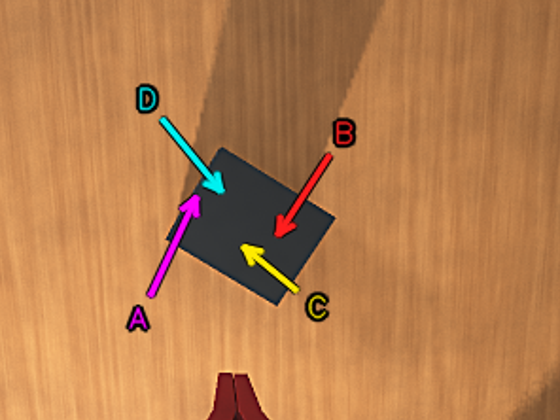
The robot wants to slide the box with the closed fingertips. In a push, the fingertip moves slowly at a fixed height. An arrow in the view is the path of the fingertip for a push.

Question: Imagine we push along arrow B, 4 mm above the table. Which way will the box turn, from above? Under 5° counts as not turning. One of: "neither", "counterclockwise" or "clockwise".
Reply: clockwise
